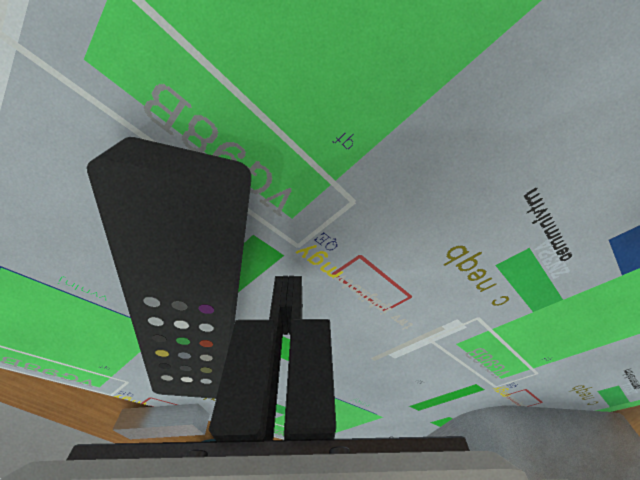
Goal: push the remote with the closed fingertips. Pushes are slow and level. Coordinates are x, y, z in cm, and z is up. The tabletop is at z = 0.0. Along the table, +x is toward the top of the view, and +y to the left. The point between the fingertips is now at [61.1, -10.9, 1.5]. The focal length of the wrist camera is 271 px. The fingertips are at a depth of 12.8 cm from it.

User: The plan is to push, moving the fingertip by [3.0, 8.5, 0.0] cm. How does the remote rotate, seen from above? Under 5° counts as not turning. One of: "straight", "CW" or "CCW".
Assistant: CCW

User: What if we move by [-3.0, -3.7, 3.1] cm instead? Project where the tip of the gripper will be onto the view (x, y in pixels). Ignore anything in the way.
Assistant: [371, 385]

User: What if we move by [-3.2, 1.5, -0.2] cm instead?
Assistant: [266, 324]

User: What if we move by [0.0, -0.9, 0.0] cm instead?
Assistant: [309, 290]

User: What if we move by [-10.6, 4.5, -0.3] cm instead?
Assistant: [238, 382]

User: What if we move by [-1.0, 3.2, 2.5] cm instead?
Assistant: [212, 354]

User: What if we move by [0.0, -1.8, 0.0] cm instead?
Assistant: [327, 289]
